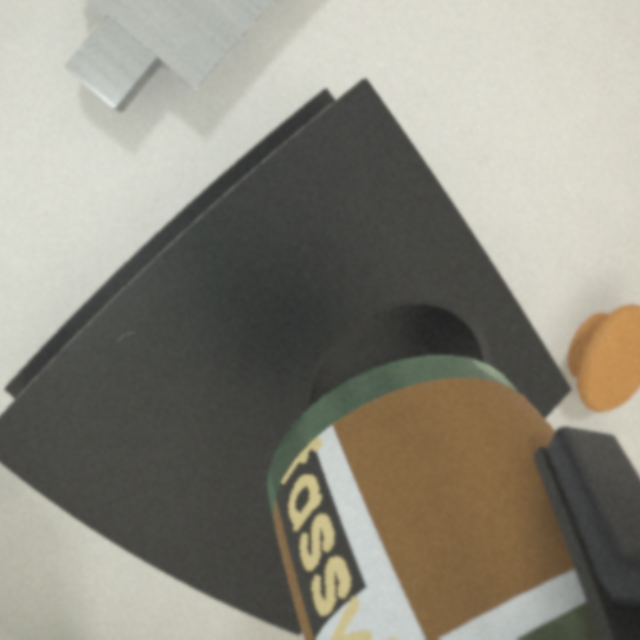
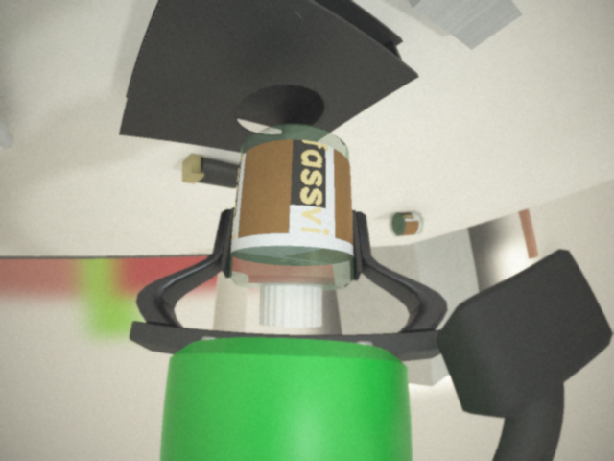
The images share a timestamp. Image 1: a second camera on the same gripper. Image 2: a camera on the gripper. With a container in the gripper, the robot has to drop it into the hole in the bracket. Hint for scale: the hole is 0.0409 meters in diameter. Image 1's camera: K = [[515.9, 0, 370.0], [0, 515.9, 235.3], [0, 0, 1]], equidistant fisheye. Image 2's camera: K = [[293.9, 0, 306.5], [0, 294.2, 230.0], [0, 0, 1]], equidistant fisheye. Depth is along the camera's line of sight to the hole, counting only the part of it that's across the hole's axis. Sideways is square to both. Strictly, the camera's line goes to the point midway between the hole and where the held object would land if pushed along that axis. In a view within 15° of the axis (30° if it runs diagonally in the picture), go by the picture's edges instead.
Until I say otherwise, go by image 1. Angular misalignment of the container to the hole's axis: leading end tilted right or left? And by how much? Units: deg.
8° right

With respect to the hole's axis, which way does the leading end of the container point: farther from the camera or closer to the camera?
closer

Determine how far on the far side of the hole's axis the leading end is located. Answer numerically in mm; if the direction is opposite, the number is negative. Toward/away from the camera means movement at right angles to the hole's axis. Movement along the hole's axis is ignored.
-14

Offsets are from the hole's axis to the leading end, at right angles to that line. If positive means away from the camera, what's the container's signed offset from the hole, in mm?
-14 mm
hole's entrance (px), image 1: (405, 398)
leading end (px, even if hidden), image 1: (399, 460)
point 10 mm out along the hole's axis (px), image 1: (427, 421)
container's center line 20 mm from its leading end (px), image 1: (455, 562)
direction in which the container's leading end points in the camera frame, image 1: [-0.30, -0.33, 0.89]
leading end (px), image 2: (295, 151)
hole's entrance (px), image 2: (280, 115)
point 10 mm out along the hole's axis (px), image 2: (283, 133)
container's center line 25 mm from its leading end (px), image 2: (293, 216)
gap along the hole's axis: 28 mm
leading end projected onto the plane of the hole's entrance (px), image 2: (287, 93)
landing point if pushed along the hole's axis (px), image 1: (336, 380)

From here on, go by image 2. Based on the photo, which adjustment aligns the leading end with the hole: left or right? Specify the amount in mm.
4 mm left

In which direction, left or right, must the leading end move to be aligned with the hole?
left
